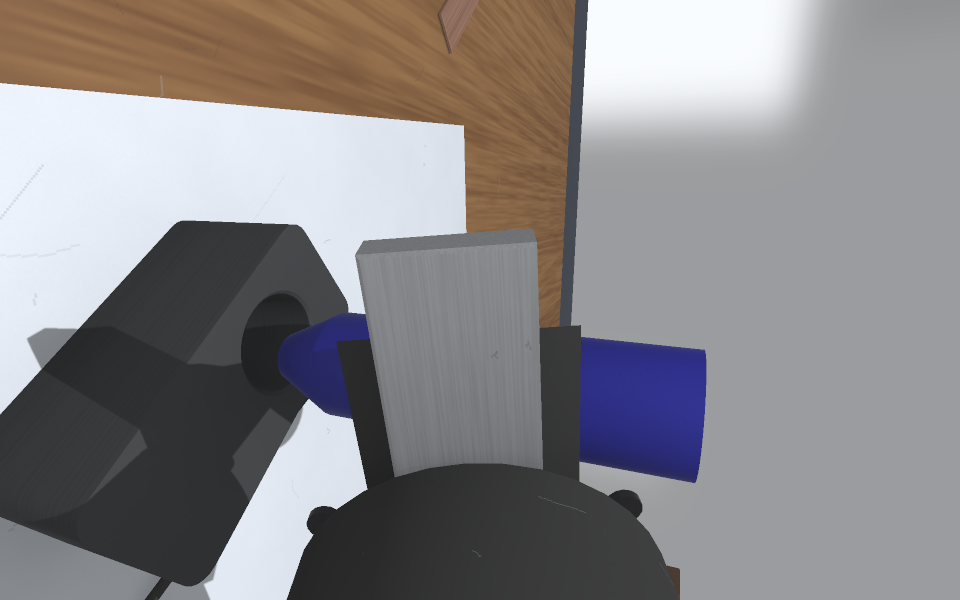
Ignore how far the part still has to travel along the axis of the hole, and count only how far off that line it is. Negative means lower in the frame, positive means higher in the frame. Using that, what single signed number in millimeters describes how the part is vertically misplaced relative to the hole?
-3.3 mm
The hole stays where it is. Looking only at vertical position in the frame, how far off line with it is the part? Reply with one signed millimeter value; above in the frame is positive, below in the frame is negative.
-3.3 mm
